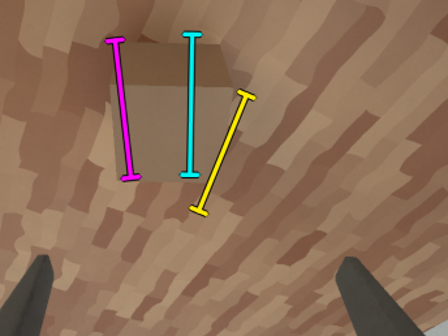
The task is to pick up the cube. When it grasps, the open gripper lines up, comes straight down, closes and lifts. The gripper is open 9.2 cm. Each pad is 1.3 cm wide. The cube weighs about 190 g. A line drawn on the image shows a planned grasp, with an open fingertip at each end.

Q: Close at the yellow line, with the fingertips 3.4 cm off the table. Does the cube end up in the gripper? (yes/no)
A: no
